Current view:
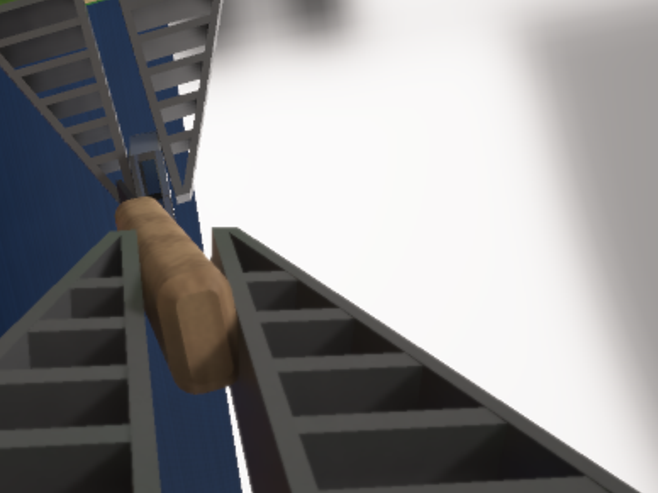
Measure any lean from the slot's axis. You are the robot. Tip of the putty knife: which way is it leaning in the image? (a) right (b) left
b

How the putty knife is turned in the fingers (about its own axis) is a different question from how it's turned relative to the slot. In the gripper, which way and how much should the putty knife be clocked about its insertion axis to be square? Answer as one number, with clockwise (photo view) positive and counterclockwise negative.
11°

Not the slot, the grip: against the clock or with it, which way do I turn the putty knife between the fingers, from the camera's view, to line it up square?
with

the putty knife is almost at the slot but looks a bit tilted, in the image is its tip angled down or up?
its tip is angled down.

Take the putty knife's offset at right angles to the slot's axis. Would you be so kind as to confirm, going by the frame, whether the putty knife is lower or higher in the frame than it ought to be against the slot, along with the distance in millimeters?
Lower, 2.1 mm

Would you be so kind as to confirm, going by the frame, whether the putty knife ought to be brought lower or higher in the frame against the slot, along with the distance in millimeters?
Higher, 2.1 mm

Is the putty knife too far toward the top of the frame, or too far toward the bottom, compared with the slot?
Too far toward the bottom

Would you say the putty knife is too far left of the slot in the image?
Yes

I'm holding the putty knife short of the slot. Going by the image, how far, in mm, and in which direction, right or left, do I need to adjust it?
7.9 mm, right

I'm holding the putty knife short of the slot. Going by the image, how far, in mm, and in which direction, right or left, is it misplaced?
7.9 mm, left
